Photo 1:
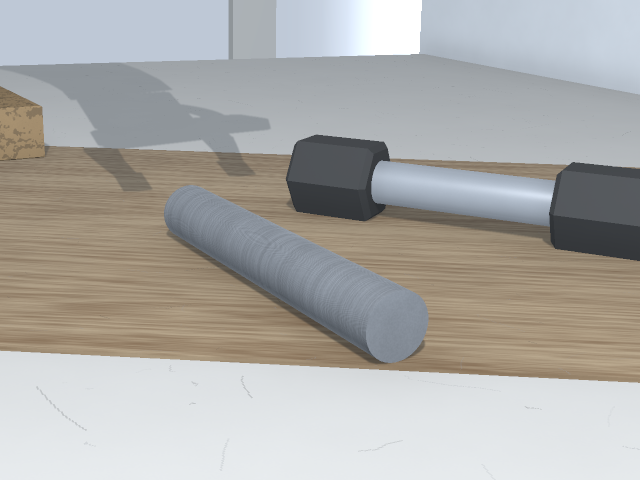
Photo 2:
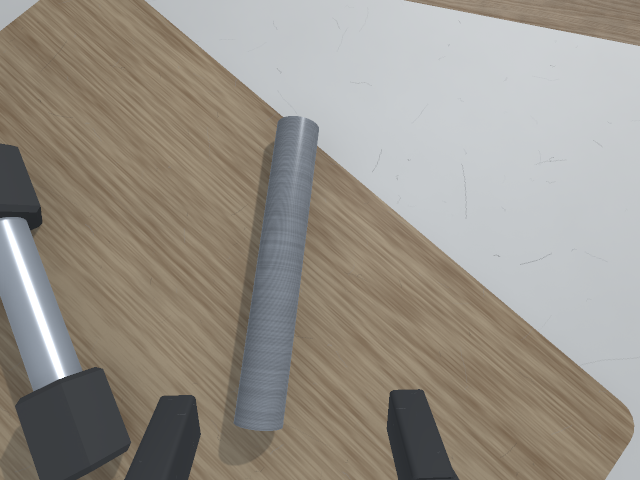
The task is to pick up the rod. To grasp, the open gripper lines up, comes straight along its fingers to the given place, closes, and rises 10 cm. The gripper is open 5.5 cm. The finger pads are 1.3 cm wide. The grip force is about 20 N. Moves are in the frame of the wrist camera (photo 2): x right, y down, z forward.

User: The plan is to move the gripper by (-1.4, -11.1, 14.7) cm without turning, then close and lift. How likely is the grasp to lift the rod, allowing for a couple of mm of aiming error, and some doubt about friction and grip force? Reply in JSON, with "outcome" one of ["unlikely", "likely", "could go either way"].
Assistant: {"outcome": "likely"}

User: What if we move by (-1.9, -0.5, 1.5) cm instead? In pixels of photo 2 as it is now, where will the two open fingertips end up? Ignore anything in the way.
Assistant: (155, 379) and (323, 375)

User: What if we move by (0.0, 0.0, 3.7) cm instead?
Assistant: (227, 374) and (371, 370)
